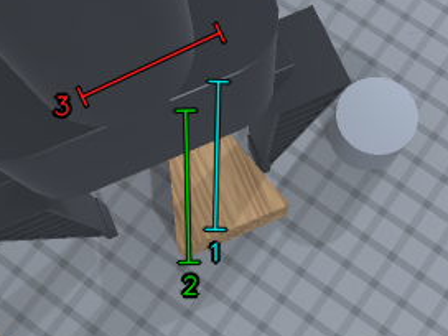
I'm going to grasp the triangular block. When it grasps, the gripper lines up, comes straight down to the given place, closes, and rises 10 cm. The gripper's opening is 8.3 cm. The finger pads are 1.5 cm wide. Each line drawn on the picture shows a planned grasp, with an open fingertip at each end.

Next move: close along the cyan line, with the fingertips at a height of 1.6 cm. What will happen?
A finger hits the triangular block on the way in.
